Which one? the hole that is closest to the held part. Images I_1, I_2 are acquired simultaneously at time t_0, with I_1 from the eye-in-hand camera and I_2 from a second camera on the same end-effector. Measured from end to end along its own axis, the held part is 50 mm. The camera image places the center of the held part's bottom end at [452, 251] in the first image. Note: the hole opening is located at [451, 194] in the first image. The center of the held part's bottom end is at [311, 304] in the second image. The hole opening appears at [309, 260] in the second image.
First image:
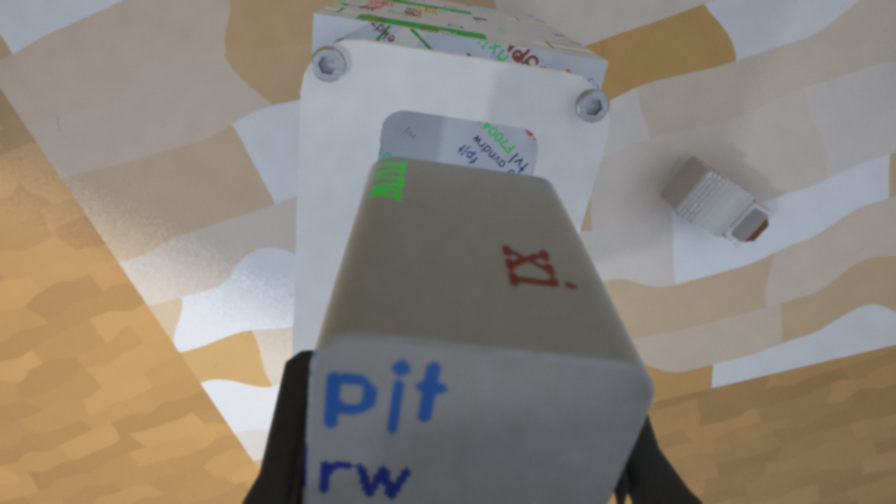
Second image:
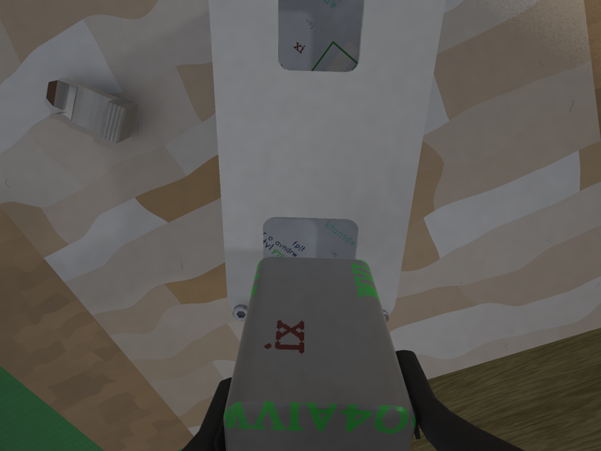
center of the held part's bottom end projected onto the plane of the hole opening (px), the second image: [310, 259]
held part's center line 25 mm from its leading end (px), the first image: [456, 331]
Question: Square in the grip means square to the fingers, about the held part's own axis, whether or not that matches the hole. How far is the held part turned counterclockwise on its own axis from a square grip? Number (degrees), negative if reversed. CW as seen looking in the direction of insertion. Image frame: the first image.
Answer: -14
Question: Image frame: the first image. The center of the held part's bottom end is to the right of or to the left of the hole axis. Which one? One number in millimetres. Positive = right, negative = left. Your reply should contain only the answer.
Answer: -1
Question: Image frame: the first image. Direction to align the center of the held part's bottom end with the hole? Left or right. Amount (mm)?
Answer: 1 mm right
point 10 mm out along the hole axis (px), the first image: [452, 211]
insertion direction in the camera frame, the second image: [0.02, -0.42, 0.91]
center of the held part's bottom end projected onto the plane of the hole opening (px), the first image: [449, 194]
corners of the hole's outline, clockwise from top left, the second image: [262, 216], [360, 219], [351, 300], [263, 297]
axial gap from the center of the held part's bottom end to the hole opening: 27 mm
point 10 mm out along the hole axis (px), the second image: [309, 274]
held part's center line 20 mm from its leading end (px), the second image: [313, 351]
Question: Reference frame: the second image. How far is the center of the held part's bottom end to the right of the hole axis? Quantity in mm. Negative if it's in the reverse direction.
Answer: 1
